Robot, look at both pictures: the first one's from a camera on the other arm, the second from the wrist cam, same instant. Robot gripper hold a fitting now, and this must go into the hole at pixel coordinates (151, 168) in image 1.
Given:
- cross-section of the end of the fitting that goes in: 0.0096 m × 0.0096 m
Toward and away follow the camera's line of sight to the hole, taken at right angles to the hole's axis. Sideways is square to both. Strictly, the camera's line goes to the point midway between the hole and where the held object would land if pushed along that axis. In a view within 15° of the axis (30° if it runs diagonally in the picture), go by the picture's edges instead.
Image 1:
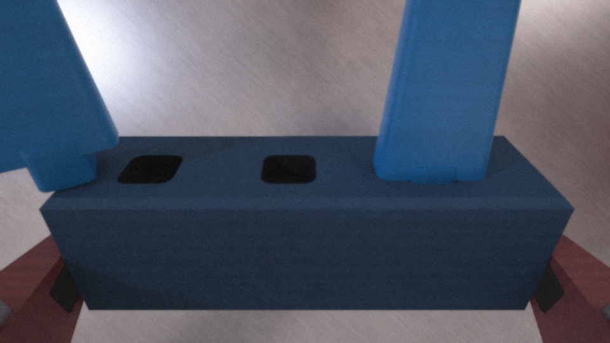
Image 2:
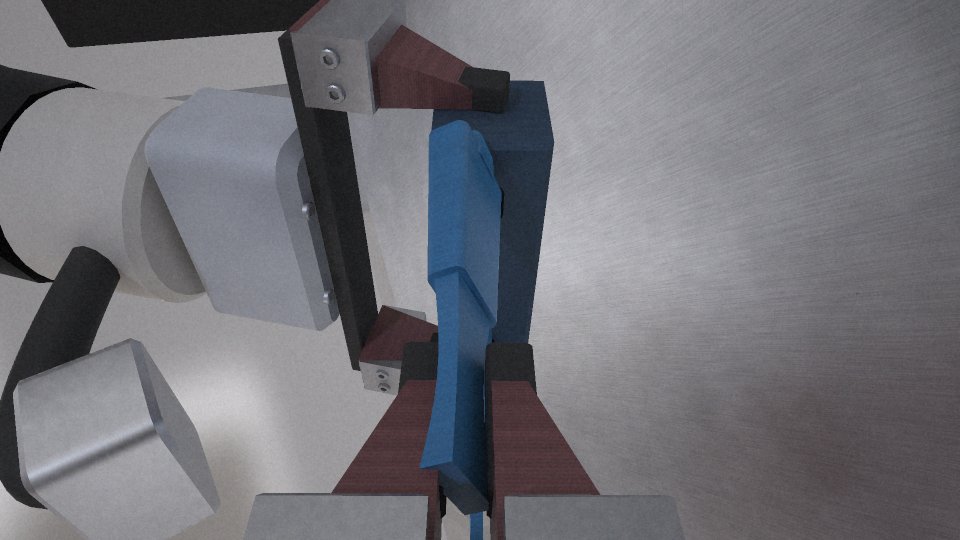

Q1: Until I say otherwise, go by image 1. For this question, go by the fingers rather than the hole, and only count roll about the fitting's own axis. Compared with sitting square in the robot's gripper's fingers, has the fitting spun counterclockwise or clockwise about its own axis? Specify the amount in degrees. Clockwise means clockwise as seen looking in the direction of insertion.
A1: 25° counterclockwise

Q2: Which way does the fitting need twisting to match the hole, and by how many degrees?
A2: Clockwise, 25°

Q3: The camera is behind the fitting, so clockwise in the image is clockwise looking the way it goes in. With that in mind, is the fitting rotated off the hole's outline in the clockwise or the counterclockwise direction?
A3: It's rotated off in the counterclockwise direction.

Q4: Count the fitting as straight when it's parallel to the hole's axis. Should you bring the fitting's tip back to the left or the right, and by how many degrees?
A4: The left, 2°

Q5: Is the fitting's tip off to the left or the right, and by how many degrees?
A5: The right, 2°

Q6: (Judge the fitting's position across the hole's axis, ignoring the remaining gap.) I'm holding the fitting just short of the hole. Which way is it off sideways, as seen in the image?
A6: Left.
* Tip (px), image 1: x=69, y=175
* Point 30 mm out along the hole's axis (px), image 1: x=108, y=7
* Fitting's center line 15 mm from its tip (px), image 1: x=35, y=102
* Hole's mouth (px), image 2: x=480, y=204
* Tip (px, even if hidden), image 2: x=466, y=152
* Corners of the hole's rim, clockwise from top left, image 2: x=457, y=185, x=504, y=185, x=502, y=222, x=457, y=221
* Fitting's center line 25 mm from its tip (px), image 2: x=465, y=222
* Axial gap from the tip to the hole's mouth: 0.4 mm
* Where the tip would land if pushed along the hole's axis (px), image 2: x=466, y=151
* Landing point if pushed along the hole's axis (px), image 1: x=70, y=177

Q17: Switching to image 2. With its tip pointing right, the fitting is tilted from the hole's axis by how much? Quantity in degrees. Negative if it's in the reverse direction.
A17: 0
